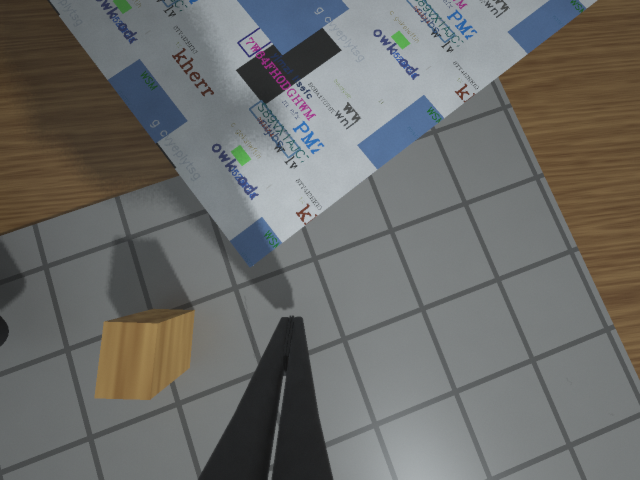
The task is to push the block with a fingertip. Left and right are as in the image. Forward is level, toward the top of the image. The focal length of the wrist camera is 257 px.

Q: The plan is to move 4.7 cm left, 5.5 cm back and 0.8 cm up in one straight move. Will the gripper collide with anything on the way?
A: No
